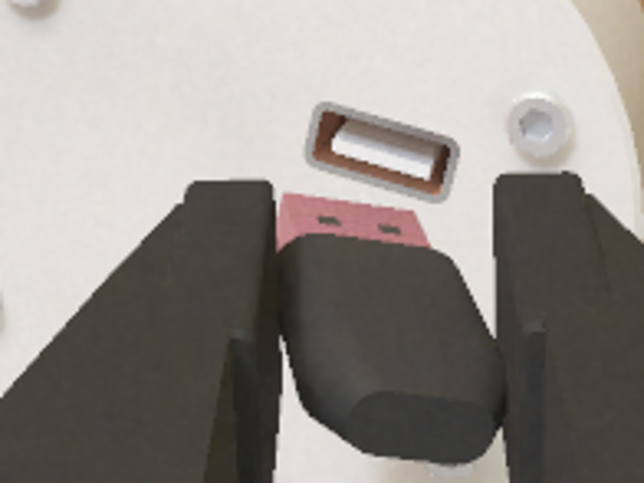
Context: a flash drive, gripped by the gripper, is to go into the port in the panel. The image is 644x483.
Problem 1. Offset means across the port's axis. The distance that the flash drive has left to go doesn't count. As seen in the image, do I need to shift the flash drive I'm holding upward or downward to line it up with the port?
upward
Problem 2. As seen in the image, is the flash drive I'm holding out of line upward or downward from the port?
downward
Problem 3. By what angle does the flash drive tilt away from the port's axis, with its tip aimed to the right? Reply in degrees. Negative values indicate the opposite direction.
-21.7
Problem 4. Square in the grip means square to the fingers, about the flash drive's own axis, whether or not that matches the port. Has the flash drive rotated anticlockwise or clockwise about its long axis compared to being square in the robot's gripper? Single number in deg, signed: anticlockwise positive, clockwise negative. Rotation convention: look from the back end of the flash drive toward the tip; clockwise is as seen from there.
-13.9
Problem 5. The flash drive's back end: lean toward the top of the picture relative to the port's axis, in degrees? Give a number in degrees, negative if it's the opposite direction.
-1.3
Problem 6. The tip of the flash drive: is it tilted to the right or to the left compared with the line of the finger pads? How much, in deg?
Left, 8.9°
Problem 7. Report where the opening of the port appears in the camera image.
(381, 152)
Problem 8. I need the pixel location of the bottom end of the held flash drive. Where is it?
(344, 223)
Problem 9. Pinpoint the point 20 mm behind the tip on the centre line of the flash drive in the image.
(381, 322)
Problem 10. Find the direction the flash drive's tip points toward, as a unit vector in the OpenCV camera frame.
[-0.17, -0.34, 0.93]
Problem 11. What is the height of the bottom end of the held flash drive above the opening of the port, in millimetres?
14 mm
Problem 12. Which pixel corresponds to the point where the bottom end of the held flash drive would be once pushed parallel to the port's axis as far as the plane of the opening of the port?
(378, 170)
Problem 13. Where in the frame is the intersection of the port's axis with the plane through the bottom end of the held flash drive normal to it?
(346, 205)
